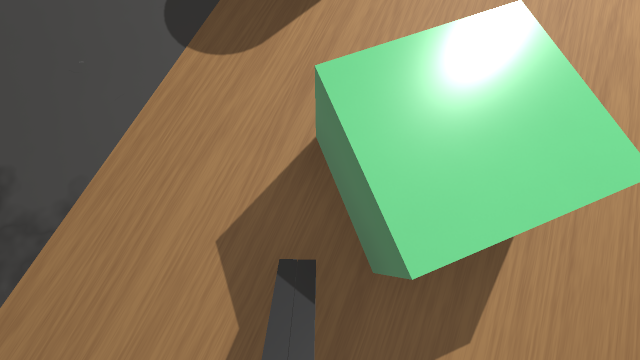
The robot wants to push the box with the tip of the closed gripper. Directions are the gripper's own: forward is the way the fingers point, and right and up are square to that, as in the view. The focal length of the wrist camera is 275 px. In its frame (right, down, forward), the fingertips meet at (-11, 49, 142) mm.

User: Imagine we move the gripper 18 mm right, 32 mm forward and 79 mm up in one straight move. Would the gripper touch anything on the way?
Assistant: Yes.

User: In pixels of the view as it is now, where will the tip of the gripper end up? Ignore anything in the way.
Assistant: (338, 105)

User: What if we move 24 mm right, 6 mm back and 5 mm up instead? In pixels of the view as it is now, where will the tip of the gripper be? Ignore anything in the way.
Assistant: (347, 278)

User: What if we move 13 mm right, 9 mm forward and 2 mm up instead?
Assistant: (323, 258)
